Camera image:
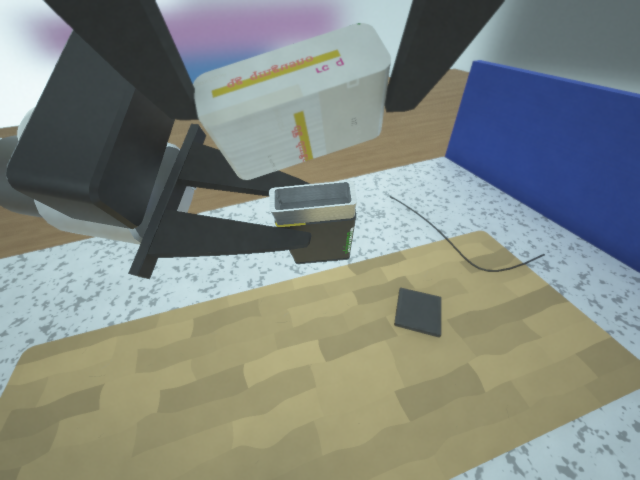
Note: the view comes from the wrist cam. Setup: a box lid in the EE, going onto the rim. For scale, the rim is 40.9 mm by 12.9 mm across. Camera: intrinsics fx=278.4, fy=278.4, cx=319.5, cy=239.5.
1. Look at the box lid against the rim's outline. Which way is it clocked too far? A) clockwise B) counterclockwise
B

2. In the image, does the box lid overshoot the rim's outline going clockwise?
No.

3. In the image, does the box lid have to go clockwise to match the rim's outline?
Yes.

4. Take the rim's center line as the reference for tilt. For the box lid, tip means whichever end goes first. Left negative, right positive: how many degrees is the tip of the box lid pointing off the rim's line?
2.9°

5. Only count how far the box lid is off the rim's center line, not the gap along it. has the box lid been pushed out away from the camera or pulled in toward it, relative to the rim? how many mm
pulled in toward the camera, 6.5 mm

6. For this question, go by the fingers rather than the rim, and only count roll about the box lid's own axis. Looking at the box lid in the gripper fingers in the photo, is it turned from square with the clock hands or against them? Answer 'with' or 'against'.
against
